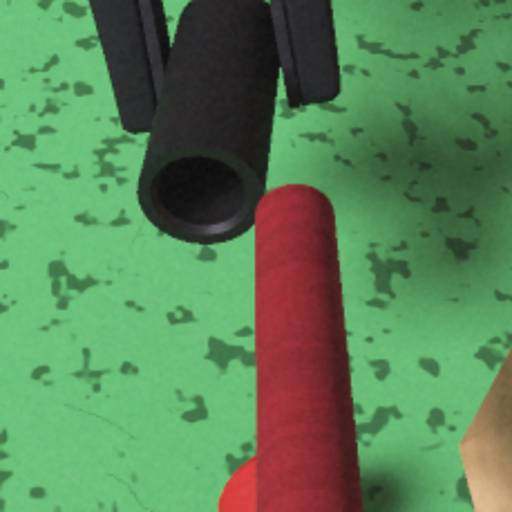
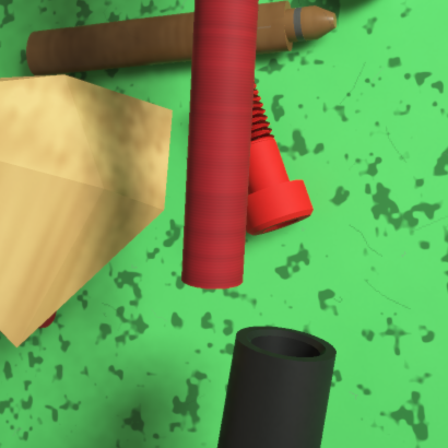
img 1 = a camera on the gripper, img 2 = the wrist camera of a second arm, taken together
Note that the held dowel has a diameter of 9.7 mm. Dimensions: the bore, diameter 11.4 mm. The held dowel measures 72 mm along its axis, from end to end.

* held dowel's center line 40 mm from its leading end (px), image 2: (225, 24)

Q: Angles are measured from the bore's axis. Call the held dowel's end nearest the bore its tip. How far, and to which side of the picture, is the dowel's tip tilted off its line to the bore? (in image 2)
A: 6° to the right

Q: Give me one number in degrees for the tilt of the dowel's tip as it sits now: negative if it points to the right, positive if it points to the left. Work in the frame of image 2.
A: -6°

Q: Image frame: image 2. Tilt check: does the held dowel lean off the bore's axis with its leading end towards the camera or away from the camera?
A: away

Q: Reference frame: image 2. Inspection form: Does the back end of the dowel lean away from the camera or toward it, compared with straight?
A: The back end leans 4° toward the camera.
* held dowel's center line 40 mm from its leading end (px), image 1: (308, 479)
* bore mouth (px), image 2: (286, 342)
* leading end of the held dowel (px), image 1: (294, 217)
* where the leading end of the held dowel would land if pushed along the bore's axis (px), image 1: (298, 171)
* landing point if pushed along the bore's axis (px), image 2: (203, 333)
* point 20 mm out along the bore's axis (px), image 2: (306, 220)
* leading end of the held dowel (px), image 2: (212, 280)
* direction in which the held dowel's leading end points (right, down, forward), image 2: [-0.06, 1.00, 0.08]
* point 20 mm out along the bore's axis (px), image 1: (179, 311)

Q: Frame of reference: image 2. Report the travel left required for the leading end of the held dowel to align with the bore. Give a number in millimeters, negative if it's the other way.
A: -13.3
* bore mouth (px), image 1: (200, 196)
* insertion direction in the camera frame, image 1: [0.04, -0.50, 0.86]

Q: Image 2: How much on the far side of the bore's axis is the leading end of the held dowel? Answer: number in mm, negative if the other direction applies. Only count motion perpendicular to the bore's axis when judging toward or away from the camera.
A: -2.4

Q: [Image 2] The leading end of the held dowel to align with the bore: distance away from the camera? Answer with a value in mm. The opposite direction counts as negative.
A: 2.4

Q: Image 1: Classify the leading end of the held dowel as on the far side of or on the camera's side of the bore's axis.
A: camera's side

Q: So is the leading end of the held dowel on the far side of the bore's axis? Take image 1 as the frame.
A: no
